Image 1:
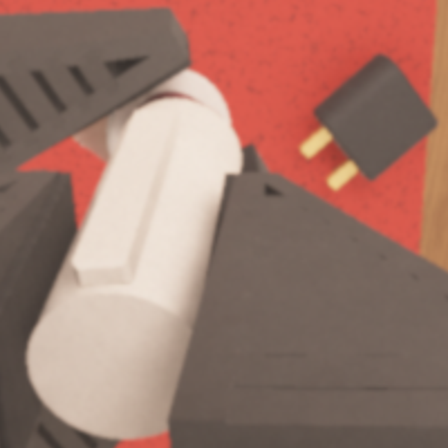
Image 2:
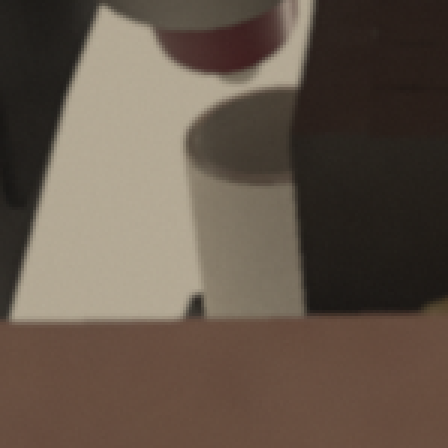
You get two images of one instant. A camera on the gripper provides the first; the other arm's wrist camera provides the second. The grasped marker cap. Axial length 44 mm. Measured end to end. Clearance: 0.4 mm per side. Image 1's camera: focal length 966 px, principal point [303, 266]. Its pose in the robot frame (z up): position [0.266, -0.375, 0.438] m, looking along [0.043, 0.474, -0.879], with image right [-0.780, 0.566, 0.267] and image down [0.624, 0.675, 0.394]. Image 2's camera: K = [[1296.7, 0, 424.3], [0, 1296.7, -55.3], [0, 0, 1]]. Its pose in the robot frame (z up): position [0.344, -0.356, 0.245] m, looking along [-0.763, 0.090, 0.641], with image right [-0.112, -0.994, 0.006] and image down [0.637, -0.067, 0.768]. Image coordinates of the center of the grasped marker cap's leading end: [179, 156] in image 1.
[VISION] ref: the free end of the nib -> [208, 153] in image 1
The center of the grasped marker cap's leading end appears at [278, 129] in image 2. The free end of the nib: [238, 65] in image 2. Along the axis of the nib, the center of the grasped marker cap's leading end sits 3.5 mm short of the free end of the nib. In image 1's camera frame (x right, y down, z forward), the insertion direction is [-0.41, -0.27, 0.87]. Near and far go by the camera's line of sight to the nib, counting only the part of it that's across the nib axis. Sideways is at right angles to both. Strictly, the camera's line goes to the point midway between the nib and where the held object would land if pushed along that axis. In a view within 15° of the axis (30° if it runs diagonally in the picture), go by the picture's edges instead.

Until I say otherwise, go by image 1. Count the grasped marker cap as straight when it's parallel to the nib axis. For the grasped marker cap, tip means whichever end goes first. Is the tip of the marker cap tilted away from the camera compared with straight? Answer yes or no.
yes
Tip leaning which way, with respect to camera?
Away from the camera.
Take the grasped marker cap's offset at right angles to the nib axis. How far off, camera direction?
4.5 mm too close to the camera.
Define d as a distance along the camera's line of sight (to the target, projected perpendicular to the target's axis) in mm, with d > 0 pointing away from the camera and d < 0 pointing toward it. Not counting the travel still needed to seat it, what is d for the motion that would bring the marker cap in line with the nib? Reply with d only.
4.5
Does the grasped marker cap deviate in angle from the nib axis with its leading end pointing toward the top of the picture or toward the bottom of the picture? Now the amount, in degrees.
Up, 24 deg
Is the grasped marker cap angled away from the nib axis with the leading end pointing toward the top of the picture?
Yes
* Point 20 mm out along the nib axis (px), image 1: [266, 184]
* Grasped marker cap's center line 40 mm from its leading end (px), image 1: [126, 340]
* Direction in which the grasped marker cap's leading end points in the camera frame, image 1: [0.01, -0.50, 0.86]
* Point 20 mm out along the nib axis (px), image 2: [267, 188]
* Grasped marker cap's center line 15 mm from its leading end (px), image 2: [293, 282]
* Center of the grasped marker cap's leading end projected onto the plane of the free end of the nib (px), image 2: [273, 106]
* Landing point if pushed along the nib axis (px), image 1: [171, 151]
